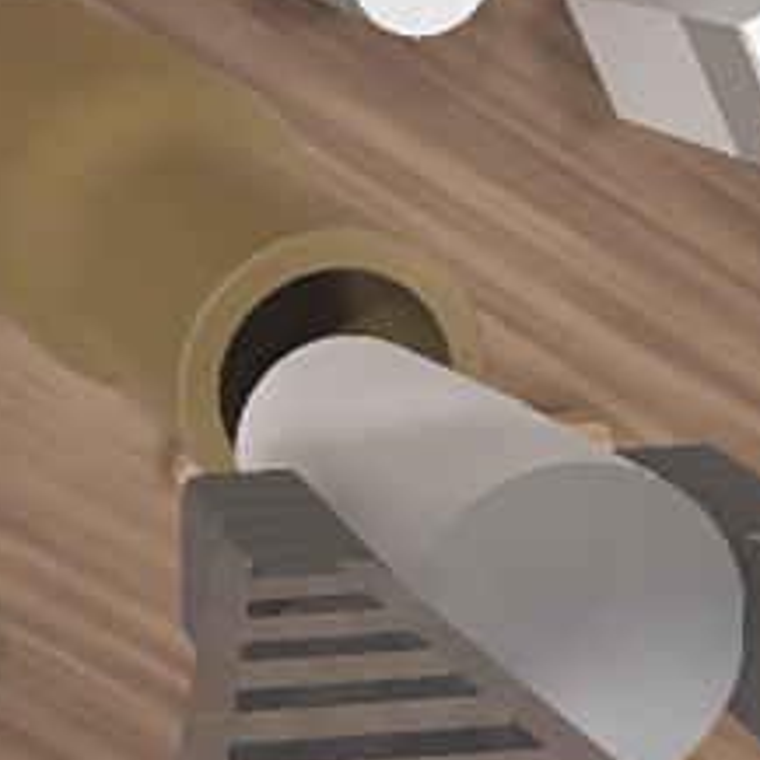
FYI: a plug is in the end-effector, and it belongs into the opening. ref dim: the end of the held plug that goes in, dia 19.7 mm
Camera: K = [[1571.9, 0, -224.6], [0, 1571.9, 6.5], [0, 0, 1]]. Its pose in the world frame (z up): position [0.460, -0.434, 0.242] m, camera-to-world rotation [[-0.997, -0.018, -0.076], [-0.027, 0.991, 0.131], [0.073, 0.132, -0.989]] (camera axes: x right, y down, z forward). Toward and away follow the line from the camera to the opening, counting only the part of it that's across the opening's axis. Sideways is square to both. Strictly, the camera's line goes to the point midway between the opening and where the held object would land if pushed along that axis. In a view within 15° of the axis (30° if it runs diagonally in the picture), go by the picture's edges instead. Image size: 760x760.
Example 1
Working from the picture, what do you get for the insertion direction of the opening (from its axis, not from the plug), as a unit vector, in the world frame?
[0.00, 0.00, -1.00]
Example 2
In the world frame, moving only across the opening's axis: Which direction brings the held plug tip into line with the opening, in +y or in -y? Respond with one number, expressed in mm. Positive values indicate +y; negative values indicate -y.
0.1
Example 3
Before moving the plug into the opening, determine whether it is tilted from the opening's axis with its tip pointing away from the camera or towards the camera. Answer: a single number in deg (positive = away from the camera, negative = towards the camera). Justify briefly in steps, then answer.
Tip at (346, 445)
30 mm back along its center line: (570, 634)
If it were straight, that would be at (569, 656)
The difference has a component of 14.0 px towards the camera
At about 15.49 px/mm, that's 14.0 / 15.49 = 0.9 mm
Its back end leans asin(0.9 / 30) = 2° that way, so its tip points away from the camera
So: 2
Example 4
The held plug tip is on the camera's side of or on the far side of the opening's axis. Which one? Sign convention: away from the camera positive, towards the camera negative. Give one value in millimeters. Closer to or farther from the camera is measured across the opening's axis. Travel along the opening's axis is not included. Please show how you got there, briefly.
Tip at (346, 445), opening at (335, 384)
Gap along the axis ≈ 12.7 mm
Pushed straight in, it lands at (281, 384)
Its miss has a component of 39.9 px towards the camera
Scale that way ≈ 10.96 px/mm
Offset = 39.9 / 10.96 = 3.6 mm
So: -3.6
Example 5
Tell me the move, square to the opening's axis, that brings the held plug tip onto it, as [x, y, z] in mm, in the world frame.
[-4.8, 0.1, 0.0]
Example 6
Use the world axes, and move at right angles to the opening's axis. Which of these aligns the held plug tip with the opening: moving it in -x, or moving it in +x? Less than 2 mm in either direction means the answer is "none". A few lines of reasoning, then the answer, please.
Move down in the image ≈ -3.1 mm, along [0.65, 0.76, 0.00]
Move away from the camera ≈ 3.6 mm, along [-0.76, 0.65, 0.00]
x: -3.1 × 0.65 + 3.6 × -0.76 = -4.8 mm
So: -x
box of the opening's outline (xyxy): [219, 268, 451, 498]
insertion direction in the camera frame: [-0.07, -0.13, 0.99]
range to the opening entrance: 14.6 cm
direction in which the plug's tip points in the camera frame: [-0.07, -0.09, 0.99]
